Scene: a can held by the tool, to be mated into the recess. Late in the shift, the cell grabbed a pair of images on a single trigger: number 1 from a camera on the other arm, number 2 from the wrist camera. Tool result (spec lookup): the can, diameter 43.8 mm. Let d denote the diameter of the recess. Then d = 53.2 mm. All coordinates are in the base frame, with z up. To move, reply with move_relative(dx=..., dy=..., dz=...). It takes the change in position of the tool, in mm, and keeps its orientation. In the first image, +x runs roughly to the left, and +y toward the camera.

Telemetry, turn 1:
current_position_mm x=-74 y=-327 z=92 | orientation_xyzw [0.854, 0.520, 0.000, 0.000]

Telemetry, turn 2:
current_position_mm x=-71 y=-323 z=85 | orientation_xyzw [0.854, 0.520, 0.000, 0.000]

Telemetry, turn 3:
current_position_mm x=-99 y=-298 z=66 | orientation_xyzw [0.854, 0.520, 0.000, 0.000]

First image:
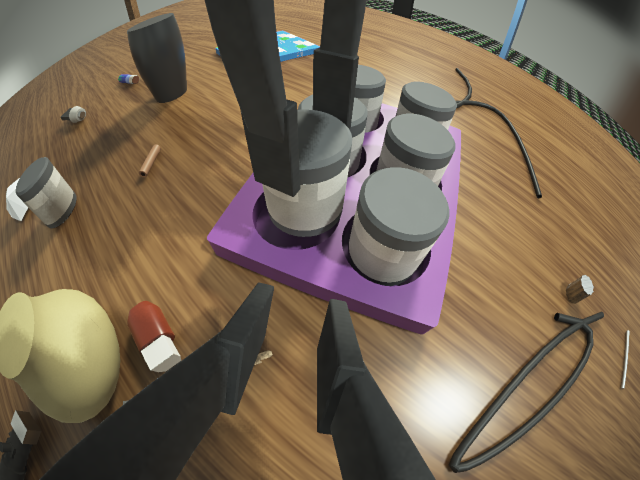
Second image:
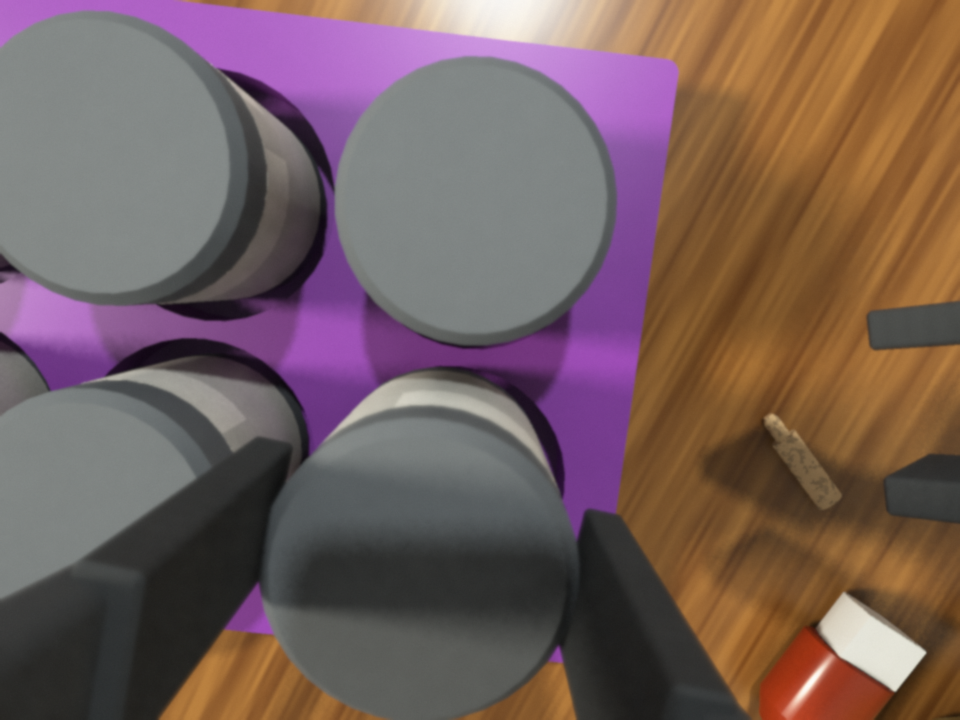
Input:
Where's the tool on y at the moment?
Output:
-298 mm
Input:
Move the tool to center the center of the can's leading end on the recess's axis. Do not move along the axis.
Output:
move_relative(dx=5, dy=0, dz=0)
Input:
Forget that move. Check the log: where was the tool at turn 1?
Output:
x=-74 y=-327 z=92
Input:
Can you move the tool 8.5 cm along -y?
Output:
move_relative(dx=0, dy=-85, dz=0)
